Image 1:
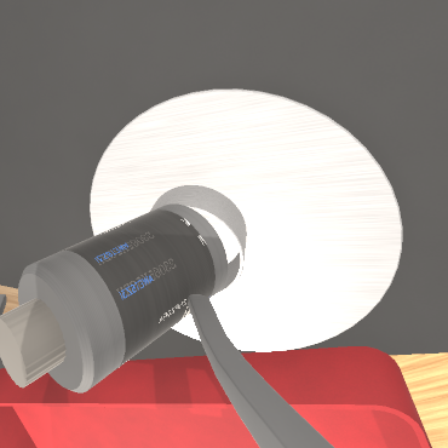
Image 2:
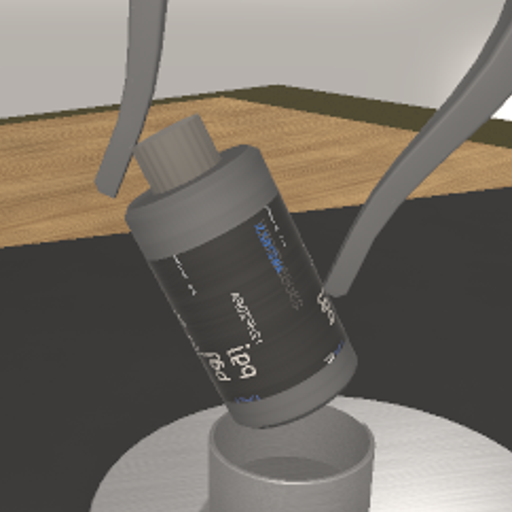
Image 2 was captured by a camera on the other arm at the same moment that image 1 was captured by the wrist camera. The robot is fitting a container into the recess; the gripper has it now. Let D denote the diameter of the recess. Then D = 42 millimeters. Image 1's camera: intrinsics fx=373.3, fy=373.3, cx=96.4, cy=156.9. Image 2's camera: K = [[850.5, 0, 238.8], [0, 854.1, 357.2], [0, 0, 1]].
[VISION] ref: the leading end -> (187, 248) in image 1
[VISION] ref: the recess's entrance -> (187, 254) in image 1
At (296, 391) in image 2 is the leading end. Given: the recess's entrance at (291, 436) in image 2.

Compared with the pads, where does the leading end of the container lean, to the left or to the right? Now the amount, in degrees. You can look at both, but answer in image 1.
50.0 degrees right

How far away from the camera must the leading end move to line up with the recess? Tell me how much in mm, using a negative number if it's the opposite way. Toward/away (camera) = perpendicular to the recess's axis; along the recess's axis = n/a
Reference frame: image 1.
8.8

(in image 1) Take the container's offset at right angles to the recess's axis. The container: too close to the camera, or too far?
Too close

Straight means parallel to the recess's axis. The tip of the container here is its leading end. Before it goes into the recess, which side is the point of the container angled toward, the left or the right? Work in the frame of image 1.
It's angled toward the right.
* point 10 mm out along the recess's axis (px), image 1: (182, 268)
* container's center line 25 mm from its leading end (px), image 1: (143, 274)
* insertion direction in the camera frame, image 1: [0.39, -0.33, 0.86]
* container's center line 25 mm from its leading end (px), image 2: (257, 313)
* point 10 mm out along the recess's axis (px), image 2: (292, 403)
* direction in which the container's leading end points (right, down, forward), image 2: [0.44, 0.83, 0.34]
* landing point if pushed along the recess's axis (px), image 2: (295, 420)
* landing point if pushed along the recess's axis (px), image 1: (191, 236)
